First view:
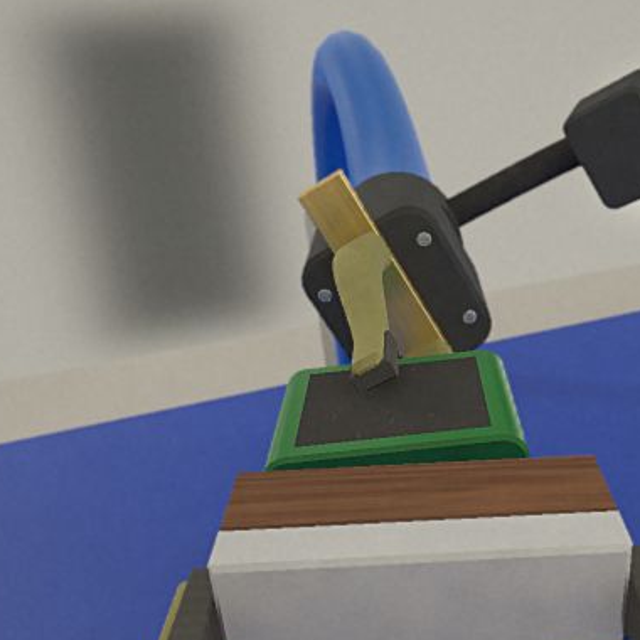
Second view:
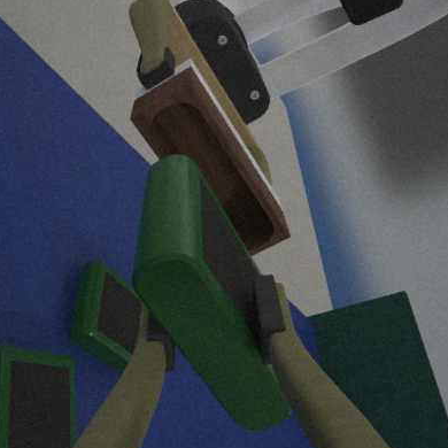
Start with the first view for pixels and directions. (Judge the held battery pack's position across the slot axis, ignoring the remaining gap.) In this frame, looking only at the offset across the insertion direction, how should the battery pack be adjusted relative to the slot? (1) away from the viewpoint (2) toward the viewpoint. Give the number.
2
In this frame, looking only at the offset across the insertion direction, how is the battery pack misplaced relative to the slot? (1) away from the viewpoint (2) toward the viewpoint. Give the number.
1
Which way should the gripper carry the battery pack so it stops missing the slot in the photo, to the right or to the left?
It should carry it to the right.
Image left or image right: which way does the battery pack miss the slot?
Image left
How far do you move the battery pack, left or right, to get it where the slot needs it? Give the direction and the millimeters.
4.6 mm right
